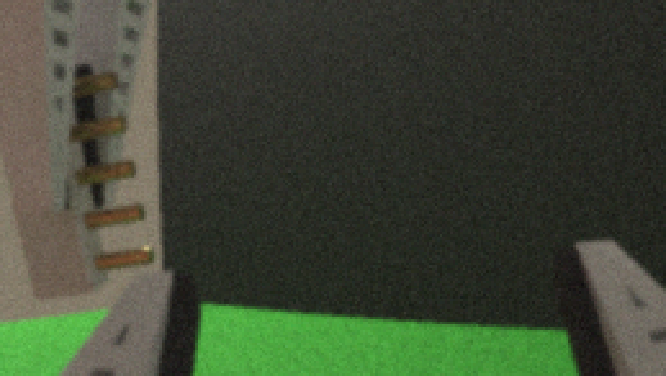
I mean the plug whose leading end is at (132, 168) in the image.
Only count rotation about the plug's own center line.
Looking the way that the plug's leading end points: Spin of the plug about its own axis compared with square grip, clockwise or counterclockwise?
clockwise
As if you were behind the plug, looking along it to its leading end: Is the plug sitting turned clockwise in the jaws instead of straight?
yes
